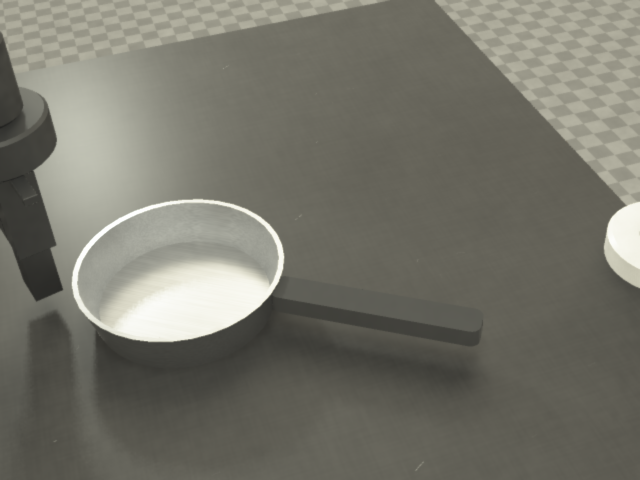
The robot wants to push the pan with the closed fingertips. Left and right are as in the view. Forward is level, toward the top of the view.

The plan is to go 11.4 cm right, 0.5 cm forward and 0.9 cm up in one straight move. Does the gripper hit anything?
Yes.
